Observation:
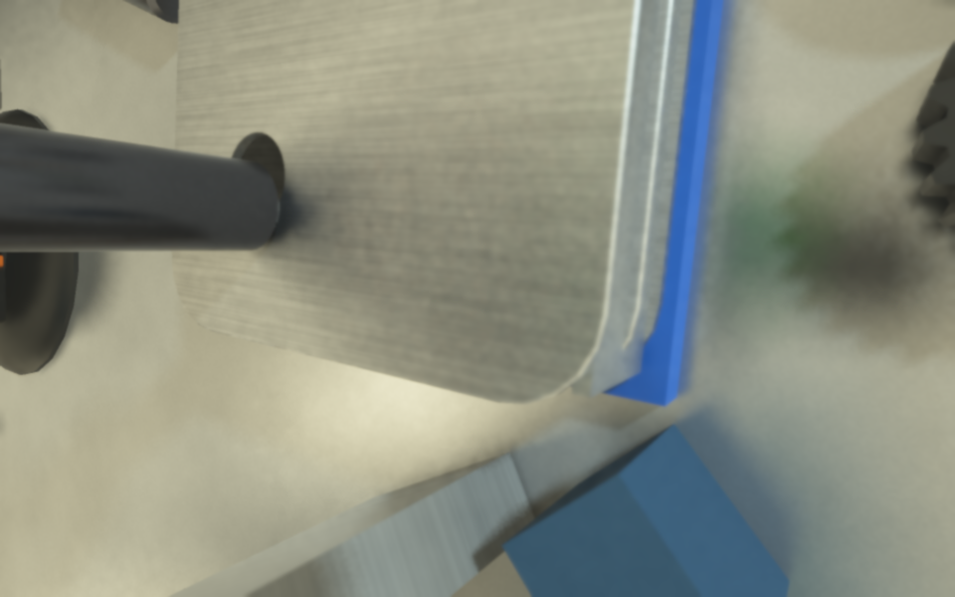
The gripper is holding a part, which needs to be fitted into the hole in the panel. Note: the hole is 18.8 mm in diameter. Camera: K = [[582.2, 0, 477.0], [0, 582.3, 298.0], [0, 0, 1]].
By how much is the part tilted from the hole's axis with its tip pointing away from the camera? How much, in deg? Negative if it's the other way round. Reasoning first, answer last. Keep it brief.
If it were straight, the part would be seen about 53° from end-on
It's seen about 52° from end-on
Its rear end leans 53 - 52 = 1° toward the camera, so its tip points away from the camera
=> 1
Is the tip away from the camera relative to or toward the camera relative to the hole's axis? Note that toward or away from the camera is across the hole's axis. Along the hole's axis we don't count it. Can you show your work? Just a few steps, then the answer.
Tip at (256, 206), hole at (255, 177)
Gap along the axis ≈ 0.4 mm
Pushed straight in, it lands at (257, 206)
Its miss has a component of 4.8 px toward the camera
Scale that way ≈ 3.06 px/mm
Offset = 4.8 / 3.06 = 1.6 mm
=> Toward
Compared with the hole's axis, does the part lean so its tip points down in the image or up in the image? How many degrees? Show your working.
Tip at (256, 206)
30 mm back along its center line: (104, 195)
If it were straight, that would be at (102, 189)
The difference has a component of 5.5 px down in the image
At about 6.04 px/mm, that's 5.5 / 6.04 = 0.9 mm
Its rear end leans asin(0.9 / 30) = 2° that way, so its tip points up in the image
=> Up, 2°
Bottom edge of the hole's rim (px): (251, 221)
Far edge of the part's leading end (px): (234, 203)
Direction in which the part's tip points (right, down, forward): [0.52, -0.07, 0.85]
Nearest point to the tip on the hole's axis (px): (253, 177)
